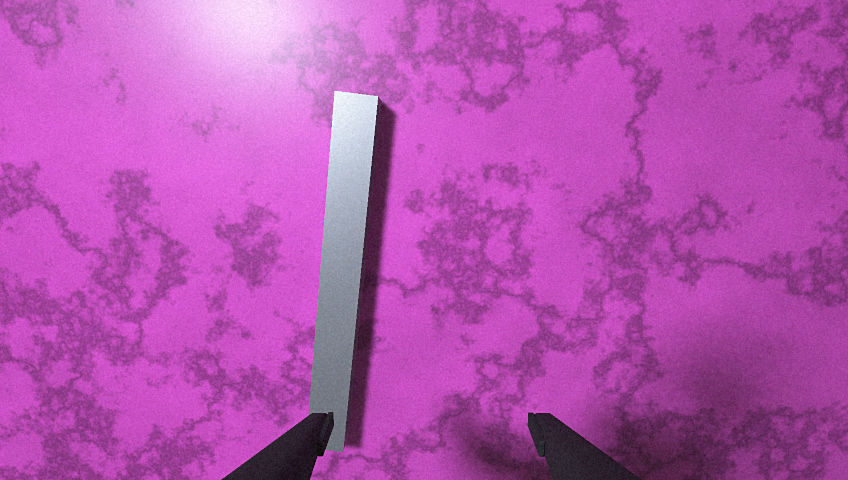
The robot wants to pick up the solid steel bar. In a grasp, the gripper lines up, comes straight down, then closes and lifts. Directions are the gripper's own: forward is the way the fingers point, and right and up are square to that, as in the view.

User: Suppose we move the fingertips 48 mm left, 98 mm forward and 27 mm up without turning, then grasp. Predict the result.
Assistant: It's held firmly, and lifts cleanly.

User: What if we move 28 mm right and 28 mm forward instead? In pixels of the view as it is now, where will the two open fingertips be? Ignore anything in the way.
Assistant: (415, 379) and (580, 379)

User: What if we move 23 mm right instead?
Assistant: (398, 418) and (592, 418)
